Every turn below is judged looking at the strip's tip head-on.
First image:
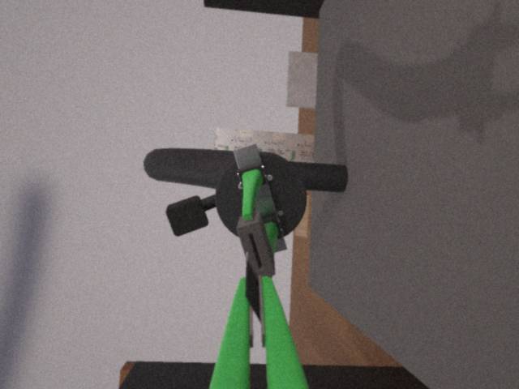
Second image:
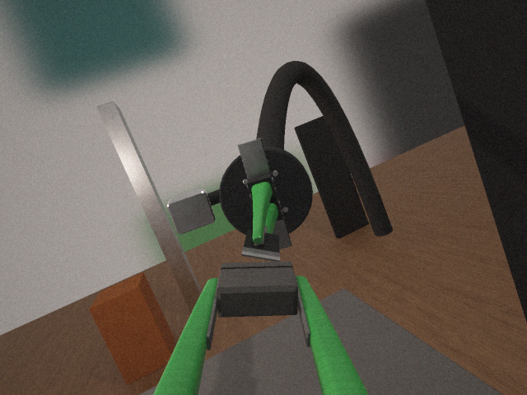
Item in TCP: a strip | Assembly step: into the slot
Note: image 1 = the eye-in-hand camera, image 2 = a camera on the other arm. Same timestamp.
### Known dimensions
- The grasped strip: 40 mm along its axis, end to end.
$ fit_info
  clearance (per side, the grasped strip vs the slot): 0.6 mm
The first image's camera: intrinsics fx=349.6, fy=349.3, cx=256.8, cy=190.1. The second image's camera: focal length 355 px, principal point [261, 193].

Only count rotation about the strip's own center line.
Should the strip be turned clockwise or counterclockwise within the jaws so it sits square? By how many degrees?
Counterclockwise, 26 degrees

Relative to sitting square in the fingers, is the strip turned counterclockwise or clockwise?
Clockwise

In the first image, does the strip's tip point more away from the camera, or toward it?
Away
